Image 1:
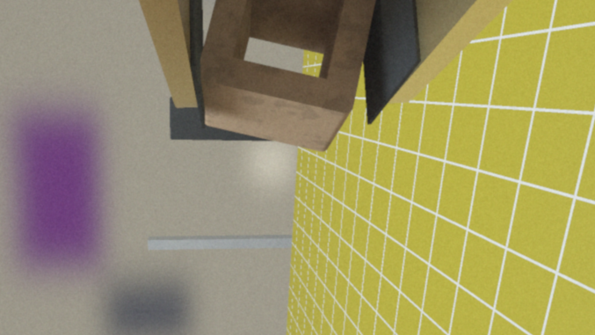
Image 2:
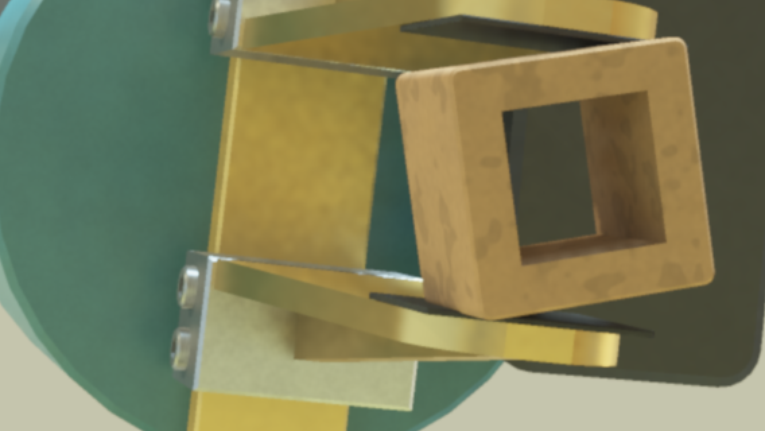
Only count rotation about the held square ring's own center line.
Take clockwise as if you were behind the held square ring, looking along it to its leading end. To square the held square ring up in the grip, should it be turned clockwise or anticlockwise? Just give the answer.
anticlockwise
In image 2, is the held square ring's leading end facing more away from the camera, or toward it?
toward
